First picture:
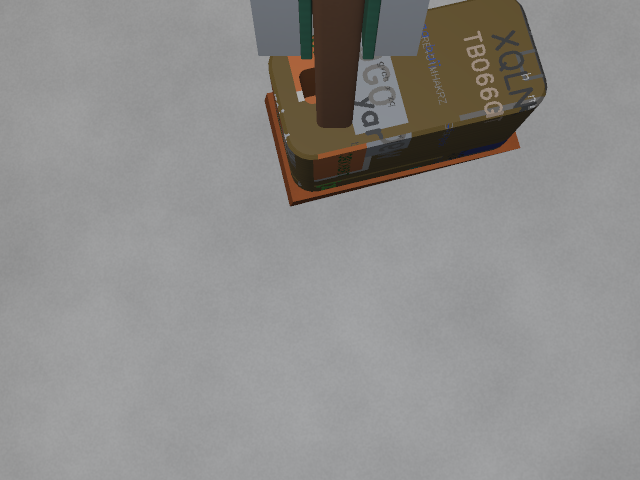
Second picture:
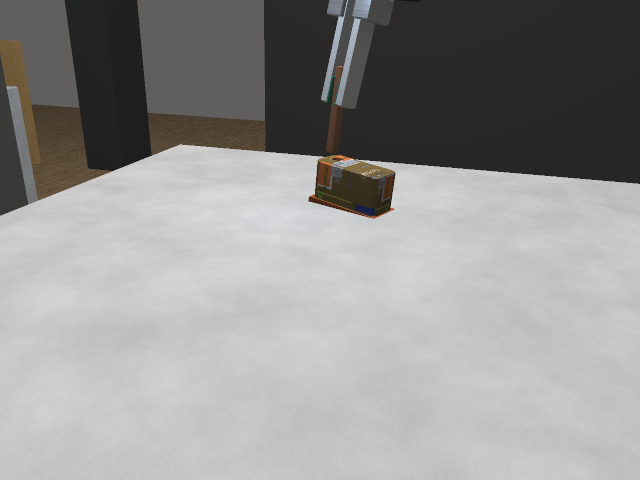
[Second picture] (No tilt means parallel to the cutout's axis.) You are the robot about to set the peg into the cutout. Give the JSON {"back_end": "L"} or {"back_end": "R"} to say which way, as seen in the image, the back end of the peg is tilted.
{"back_end": "R"}

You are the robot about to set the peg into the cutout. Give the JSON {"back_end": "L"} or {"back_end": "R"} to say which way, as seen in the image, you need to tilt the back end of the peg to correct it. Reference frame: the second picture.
{"back_end": "L"}

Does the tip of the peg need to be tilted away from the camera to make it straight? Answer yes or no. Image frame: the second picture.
yes

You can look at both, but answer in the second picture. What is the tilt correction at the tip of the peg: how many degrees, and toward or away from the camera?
2° away from the camera

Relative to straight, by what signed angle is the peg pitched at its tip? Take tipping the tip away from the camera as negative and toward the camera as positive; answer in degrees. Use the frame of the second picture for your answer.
+2°

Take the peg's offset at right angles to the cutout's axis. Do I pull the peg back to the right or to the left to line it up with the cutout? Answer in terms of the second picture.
right

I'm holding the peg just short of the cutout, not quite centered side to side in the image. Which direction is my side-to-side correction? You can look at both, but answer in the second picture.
Rightward.

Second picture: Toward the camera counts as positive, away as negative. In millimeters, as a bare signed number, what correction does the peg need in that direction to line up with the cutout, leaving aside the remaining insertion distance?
-9

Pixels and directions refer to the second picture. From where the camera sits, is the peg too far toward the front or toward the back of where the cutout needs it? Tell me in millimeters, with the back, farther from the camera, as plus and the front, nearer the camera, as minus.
-9 mm
